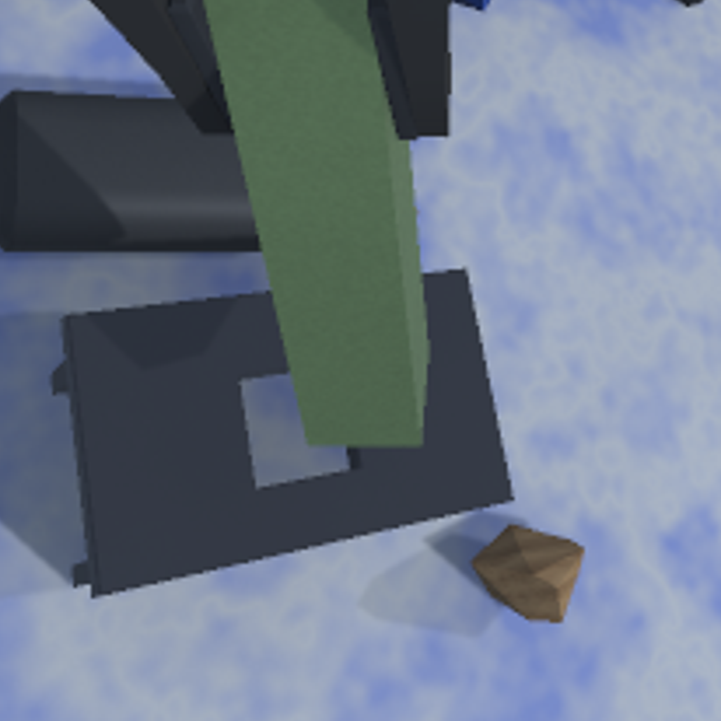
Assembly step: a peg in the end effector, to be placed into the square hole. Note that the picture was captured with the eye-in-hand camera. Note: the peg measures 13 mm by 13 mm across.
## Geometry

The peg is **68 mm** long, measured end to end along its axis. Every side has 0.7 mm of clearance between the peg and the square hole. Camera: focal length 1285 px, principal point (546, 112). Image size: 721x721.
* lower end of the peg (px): (369, 396)
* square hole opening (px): (300, 422)
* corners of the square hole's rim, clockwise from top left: (240, 376), (342, 361), (360, 467), (256, 488)
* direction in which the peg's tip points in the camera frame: [-0.01, 0.70, 0.71]
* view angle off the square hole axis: 21°
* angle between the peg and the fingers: 21°
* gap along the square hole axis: 24 mm
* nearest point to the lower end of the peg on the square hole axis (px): (369, 390)
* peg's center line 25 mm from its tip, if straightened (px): (461, 354)
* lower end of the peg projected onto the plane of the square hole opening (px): (301, 428)
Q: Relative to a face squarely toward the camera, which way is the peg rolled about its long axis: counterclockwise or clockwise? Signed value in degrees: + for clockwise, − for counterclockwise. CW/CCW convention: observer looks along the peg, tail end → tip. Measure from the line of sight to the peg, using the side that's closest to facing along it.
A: 13
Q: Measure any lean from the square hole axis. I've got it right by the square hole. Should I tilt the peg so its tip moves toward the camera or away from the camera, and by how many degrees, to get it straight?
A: Tip toward the camera, 15°
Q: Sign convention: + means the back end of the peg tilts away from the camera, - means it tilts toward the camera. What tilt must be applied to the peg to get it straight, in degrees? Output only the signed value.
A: +15
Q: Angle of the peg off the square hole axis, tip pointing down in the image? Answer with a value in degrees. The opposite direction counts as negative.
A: 32
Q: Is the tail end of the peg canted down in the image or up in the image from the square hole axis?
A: up
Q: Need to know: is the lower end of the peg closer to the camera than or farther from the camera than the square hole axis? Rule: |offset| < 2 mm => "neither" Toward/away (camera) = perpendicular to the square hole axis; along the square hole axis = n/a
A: neither
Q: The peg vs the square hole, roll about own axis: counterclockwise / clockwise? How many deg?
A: 20° clockwise
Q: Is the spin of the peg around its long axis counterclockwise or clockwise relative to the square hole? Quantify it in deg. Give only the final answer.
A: 20° clockwise
